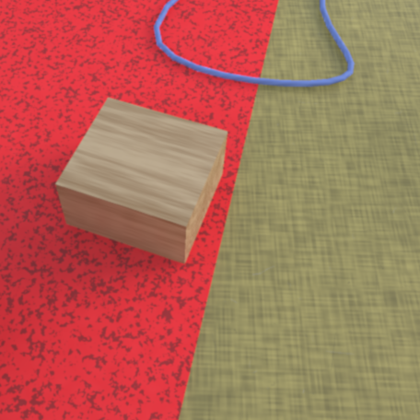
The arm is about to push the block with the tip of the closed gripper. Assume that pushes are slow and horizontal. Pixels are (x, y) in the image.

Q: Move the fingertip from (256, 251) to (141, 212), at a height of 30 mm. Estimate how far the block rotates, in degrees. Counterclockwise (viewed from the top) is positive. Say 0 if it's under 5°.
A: -24
